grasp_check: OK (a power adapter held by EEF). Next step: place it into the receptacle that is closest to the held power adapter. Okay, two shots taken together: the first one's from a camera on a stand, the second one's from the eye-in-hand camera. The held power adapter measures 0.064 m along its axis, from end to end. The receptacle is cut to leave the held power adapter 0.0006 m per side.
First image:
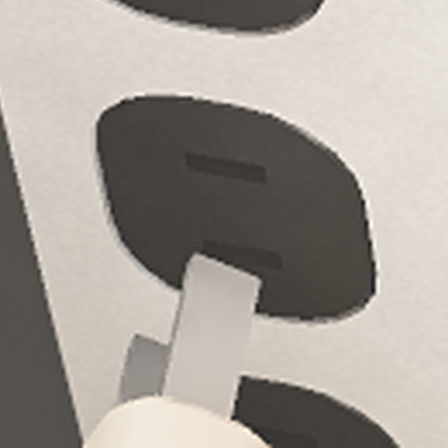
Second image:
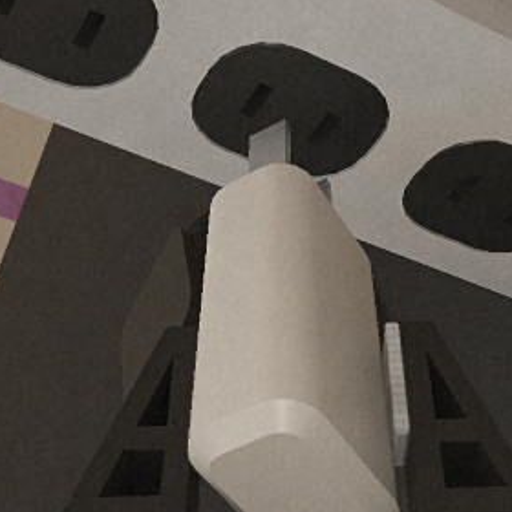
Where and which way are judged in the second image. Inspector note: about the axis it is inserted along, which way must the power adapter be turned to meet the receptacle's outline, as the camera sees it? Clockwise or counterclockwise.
counterclockwise

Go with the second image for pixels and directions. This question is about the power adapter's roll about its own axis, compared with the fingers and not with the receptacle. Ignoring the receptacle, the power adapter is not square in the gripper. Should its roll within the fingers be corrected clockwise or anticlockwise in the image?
Clockwise

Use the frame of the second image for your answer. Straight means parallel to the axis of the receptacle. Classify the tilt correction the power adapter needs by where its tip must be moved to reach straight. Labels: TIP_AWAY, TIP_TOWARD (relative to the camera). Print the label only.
TIP_TOWARD

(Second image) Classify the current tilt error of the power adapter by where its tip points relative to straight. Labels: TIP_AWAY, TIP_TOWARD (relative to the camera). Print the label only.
TIP_AWAY
